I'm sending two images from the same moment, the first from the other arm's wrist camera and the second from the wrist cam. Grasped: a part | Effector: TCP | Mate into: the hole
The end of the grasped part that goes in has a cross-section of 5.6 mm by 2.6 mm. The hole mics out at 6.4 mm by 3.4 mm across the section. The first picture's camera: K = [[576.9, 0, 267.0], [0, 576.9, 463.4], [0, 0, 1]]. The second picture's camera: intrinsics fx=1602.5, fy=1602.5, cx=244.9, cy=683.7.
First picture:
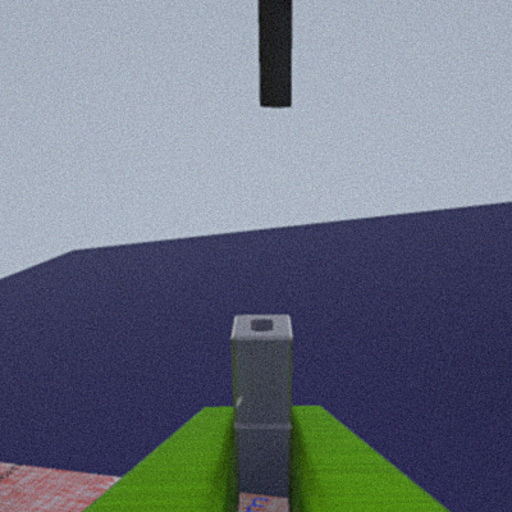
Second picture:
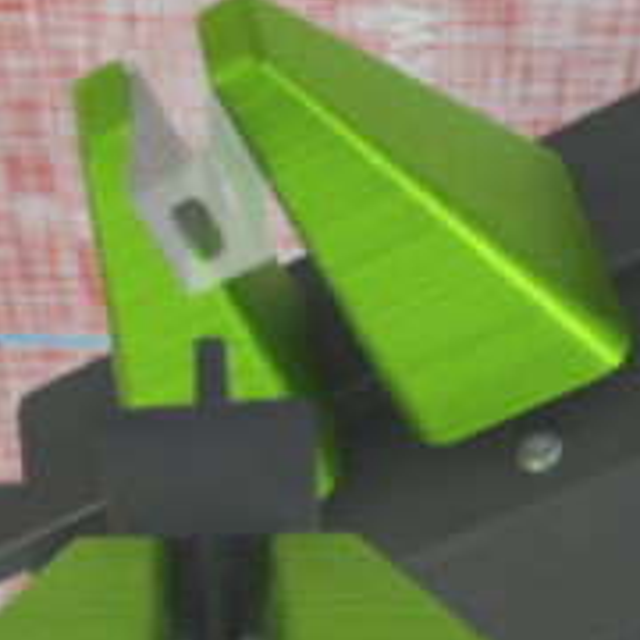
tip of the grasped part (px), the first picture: x=275, y=107
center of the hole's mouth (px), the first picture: x=262, y=325
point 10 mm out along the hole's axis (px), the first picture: x=261, y=254
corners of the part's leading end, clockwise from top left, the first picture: x=257, y=106, x=276, y=106, x=293, y=107, x=275, y=108
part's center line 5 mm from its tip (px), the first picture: x=275, y=60
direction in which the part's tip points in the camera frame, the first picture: [0.01, 0.87, 0.50]
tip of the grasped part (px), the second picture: x=211, y=366
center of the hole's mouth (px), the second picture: x=199, y=230
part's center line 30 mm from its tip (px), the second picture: x=216, y=621
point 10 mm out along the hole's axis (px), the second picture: x=200, y=285
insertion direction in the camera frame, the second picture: [-0.03, -0.68, 0.73]
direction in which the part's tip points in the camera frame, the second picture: [-0.03, -0.69, 0.72]
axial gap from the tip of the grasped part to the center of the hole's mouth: 28 mm
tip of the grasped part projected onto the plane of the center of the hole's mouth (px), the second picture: x=206, y=201
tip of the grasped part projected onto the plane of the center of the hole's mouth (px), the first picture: x=275, y=320
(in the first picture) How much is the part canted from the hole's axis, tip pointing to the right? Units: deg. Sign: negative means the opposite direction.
0
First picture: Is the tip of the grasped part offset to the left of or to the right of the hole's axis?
right
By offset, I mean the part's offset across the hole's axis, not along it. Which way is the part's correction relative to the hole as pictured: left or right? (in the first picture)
Left
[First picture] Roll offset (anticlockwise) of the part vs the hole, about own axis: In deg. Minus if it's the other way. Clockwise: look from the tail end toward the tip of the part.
-24
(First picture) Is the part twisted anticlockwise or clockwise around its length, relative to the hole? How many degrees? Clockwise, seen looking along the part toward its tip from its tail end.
clockwise, 24 degrees
